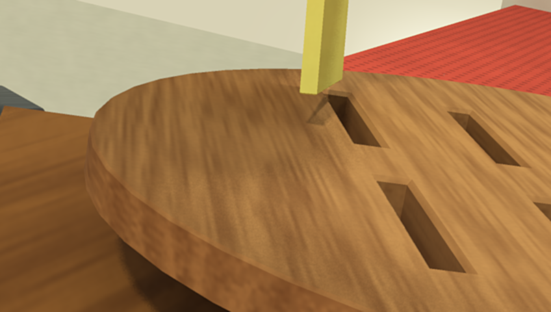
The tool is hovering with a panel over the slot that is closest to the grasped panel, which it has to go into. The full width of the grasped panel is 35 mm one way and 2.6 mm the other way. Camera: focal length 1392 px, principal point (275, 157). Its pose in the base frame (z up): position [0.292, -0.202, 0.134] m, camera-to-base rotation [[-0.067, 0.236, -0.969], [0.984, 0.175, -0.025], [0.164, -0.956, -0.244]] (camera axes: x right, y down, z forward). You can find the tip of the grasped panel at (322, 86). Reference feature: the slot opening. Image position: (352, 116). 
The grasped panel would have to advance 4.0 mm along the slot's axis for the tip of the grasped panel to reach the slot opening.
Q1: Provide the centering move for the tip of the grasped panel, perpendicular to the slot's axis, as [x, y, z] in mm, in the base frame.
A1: [-0.4, 5.6, 0.0]
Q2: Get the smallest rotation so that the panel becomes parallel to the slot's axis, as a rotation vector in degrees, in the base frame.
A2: [-5, 6, 0]
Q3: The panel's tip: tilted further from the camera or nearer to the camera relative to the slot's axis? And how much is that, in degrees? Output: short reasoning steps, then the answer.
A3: If it were straight, the panel would be seen about 79° from end-on
It's seen about 85° from end-on
Its back end leans 85 - 79 = 6° further from the camera, so its tip points nearer to the camera
=> nearer, 6°
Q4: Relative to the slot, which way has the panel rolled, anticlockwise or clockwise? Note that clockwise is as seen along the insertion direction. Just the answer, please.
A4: clockwise
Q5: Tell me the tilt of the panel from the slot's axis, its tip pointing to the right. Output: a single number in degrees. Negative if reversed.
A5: 5
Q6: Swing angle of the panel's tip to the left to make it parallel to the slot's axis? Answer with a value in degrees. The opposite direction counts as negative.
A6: 5
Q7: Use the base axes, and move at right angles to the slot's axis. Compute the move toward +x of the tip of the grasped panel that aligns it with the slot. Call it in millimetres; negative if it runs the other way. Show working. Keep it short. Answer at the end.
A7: Move to the right ≈ 5.6 mm, along [0.01, 1.00, 0.00]
Move further from the camera ≈ 0.4 mm, along [-1.00, 0.01, 0.00]
x: 5.6 × 0.01 + 0.4 × -1.0 = -0.3 mm
=> -0.3
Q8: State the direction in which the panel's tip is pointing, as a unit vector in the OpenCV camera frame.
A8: [-0.08, 0.99, 0.13]
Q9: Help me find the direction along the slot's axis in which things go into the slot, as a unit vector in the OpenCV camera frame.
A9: [-0.16, 0.96, 0.24]
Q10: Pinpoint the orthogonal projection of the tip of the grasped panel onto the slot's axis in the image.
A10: (356, 92)
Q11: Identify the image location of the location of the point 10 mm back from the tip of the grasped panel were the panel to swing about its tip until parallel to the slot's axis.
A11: (333, 25)
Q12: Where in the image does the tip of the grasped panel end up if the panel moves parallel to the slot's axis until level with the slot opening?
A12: (318, 110)
